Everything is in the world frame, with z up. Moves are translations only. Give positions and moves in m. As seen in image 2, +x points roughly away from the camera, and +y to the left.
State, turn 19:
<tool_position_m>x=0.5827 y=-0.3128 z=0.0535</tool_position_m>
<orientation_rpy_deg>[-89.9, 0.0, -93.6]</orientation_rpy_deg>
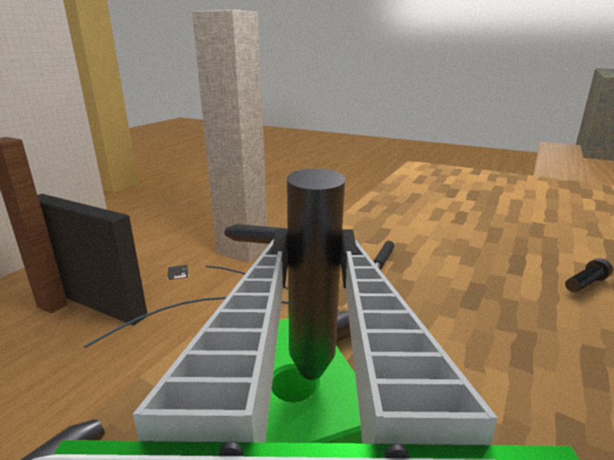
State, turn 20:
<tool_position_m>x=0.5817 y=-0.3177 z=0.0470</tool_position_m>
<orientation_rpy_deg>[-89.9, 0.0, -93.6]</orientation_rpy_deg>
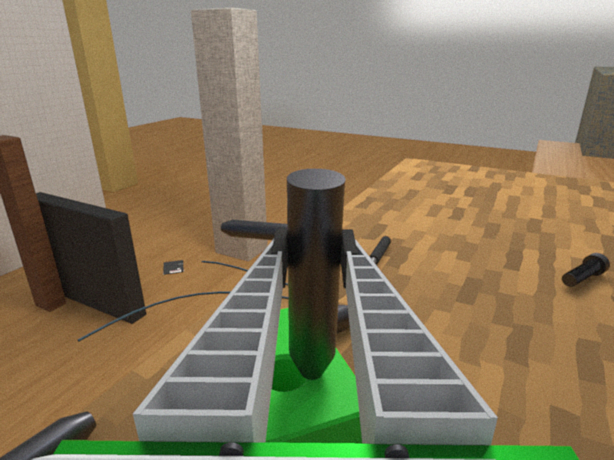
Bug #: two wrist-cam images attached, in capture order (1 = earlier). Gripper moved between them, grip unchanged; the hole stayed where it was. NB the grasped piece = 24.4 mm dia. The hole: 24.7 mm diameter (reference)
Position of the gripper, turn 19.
x=0.5827 y=-0.3128 z=0.0535
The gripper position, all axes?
x=0.5817 y=-0.3177 z=0.0470
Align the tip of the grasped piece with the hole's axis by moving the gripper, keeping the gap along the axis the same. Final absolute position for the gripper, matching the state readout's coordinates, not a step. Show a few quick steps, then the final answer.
Now at x=0.5817 y=-0.3177 z=0.0470
Move by x=0.0008 y=0.0147 z=0.0000
x: 0.5817 + 0.0008 = 0.5825
y: -0.3177 + 0.0147 = -0.3030
z: 0.0470 + 0.0000 = 0.0470
Final answer: x=0.5825 y=-0.3030 z=0.0470
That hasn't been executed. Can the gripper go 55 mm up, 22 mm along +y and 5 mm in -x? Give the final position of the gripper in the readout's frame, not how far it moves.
x=0.5767 y=-0.2957 z=0.1020
